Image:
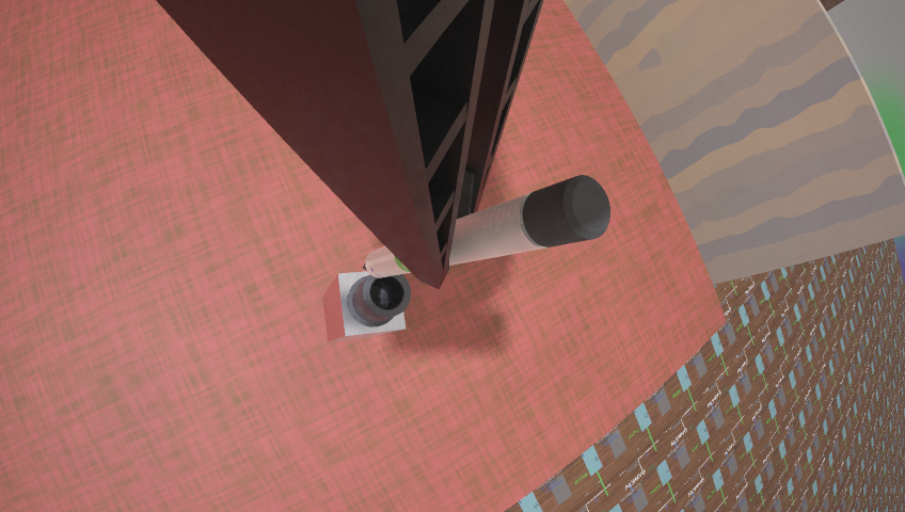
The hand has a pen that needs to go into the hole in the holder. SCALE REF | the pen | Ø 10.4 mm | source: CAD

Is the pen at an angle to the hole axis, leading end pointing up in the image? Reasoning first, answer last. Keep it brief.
Leading end at (363, 267)
50 mm back along its center line: (409, 255)
If it were straight, that would be at (393, 236)
The difference has a component of 17.2 px down in the image
At about 3.21 px/mm, that's 17.2 / 3.21 = 5.4 mm
Its back end leans asin(5.4 / 50) = 6° that way, so its leading end points up in the image
=> Yes
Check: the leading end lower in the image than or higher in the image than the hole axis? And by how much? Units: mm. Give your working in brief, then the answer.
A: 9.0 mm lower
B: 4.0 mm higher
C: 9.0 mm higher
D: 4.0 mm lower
Leading end at (363, 267), hole at (387, 292)
Gap along the axis ≈ 2.8 mm
Pushed straight in, it lands at (362, 269)
Its miss has a component of 21.7 px up in the image
Scale that way ≈ 2.4 px/mm
Offset = 21.7 / 2.4 = 9.0 mm
=> C
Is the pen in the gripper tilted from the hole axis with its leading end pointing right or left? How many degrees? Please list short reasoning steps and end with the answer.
Leading end at (363, 267)
50 mm back along its center line: (409, 255)
If it were straight, that would be at (393, 236)
The difference has a component of 16.6 px right
At about 3.21 px/mm, that's 16.6 / 3.21 = 5.2 mm
Its back end leans asin(5.2 / 50) = 6° that way, so its leading end points left
=> Left, 6°
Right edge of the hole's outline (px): (403, 293)
